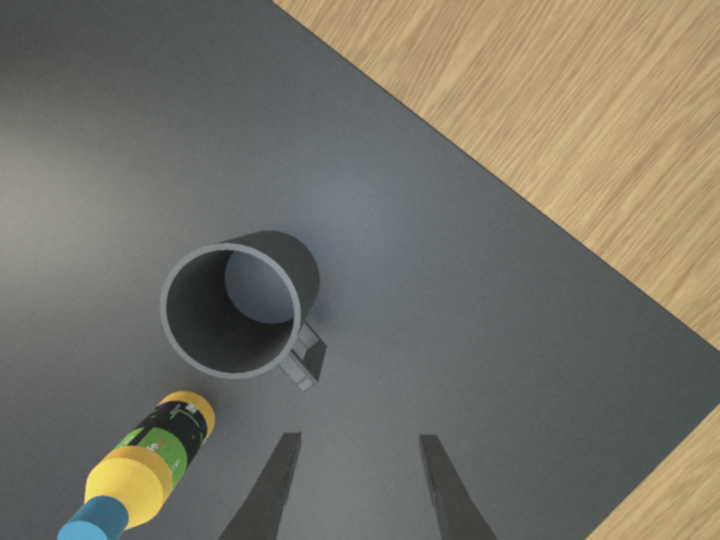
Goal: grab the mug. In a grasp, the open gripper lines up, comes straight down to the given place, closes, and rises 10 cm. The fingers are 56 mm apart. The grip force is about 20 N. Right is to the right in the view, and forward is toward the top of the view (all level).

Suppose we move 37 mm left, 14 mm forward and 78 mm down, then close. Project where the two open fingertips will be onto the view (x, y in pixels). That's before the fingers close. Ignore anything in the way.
(265, 347) and (348, 348)

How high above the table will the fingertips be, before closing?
53 mm

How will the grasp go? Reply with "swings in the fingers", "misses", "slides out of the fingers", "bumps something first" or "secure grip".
bumps something first

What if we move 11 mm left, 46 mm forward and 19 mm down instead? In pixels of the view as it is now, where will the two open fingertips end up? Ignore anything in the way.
(282, 333) and (393, 334)

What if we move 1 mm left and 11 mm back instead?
(300, 459) and (417, 460)
